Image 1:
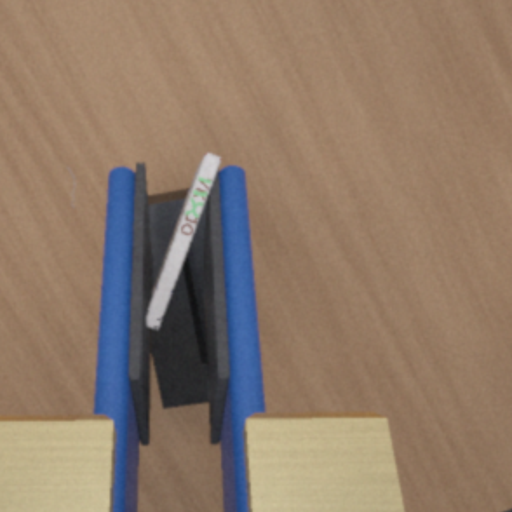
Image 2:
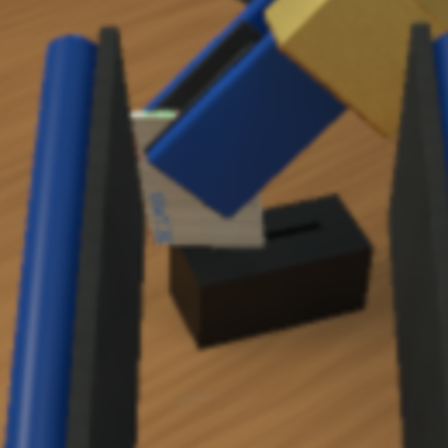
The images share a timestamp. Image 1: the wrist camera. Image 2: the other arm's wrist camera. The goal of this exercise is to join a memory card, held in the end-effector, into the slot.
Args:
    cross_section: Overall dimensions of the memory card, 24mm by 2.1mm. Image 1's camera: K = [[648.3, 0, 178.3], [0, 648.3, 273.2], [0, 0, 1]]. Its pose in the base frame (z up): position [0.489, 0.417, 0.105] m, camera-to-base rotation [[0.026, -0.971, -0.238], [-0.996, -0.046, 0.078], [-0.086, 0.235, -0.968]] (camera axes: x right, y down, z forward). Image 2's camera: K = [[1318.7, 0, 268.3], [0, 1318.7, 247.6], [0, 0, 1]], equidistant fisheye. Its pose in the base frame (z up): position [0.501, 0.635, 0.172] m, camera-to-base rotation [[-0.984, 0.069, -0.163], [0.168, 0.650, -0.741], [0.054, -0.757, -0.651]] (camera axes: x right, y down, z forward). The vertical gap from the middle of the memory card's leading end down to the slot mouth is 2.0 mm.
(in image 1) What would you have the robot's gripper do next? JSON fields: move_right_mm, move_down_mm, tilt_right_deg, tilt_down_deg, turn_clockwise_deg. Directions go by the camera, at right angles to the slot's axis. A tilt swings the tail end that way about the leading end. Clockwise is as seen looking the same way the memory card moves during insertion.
{"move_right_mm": 2.8, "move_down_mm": 13.8, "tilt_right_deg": -5, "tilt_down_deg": 7, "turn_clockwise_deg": -31}
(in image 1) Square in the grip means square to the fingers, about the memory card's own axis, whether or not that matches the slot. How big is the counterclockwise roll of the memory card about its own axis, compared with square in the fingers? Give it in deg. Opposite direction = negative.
-20.8
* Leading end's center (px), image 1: x=180, y=231
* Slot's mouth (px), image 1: x=196, y=302
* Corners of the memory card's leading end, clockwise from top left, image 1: x=198, y=165, x=209, y=170, x=163, y=295, x=152, y=291
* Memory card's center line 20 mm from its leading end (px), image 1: x=181, y=237
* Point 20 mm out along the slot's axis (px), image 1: x=188, y=338
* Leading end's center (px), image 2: x=208, y=243
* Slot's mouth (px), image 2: x=269, y=236
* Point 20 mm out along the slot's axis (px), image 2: x=274, y=162
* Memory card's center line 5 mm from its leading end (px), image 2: x=205, y=224
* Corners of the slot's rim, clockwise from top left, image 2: x=214, y=244, x=318, y=221, x=323, y=228, x=218, y=251
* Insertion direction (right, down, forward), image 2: [-0.05, 0.76, 0.65]
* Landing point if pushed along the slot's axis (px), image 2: x=207, y=250
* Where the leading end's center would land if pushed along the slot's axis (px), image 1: x=181, y=229
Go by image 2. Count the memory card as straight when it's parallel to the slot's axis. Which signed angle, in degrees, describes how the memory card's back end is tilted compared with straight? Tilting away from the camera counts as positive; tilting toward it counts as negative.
+3.4°
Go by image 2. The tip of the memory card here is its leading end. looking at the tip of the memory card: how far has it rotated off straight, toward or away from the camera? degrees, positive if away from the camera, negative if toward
-3.4°
